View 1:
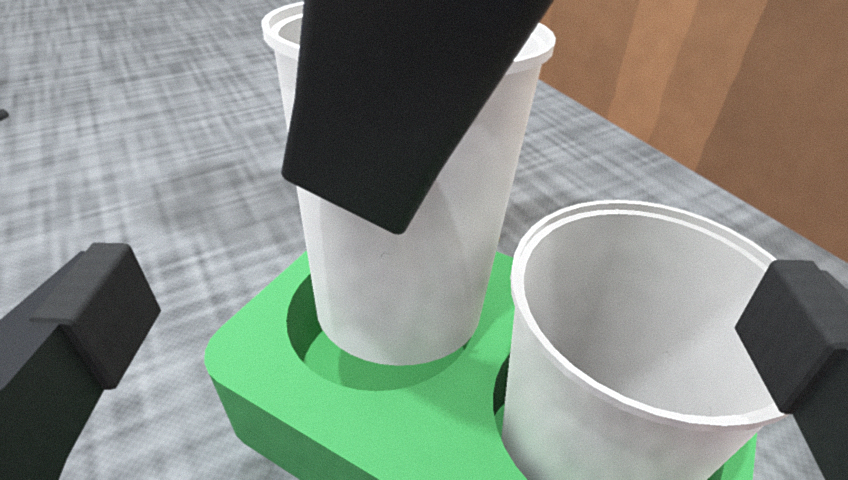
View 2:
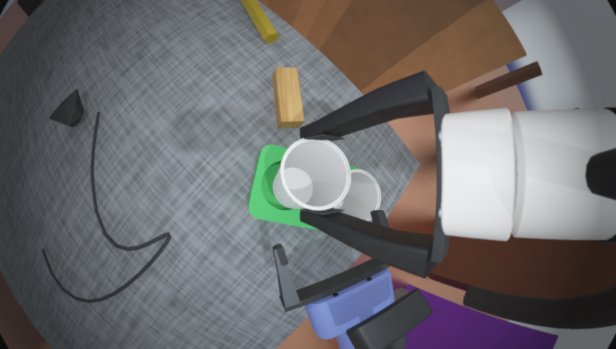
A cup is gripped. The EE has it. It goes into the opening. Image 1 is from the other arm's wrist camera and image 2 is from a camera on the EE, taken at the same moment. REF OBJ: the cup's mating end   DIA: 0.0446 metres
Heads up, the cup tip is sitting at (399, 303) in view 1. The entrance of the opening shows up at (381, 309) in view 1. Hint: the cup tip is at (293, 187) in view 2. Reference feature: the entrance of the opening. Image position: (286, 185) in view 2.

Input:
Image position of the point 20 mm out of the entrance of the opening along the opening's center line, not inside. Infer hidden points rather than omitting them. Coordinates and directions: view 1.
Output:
(379, 258)

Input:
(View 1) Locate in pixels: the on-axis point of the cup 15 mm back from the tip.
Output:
(401, 259)

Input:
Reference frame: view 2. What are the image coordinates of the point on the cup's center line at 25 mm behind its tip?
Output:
(300, 183)

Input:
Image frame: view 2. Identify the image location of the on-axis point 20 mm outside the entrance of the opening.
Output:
(290, 184)

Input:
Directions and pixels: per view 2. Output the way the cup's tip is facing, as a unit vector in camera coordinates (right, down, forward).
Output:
[-0.31, 0.21, 0.93]

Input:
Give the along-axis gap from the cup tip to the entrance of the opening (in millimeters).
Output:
8

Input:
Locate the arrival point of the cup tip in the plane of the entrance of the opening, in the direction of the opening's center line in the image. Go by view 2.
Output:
(291, 187)

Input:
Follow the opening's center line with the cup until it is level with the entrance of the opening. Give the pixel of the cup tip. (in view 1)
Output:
(399, 321)

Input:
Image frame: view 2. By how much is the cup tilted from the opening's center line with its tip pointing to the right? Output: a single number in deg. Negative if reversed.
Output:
0

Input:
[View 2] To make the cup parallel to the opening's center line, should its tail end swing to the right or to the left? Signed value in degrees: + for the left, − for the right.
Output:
0

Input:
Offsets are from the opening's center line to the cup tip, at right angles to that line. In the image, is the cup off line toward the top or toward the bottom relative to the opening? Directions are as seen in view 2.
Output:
Toward the bottom

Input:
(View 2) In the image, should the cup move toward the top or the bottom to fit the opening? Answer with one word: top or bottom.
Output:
top

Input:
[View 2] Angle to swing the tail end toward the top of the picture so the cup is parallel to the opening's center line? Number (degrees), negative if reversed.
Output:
-7

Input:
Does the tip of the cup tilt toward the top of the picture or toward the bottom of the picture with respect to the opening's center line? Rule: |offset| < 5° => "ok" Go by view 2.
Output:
Down

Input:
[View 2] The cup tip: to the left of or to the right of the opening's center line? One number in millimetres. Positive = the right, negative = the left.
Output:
6

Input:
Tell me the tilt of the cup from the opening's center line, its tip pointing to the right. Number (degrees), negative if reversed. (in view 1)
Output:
-3

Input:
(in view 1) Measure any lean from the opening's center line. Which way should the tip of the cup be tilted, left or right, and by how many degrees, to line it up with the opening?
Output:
Right, 3 degrees
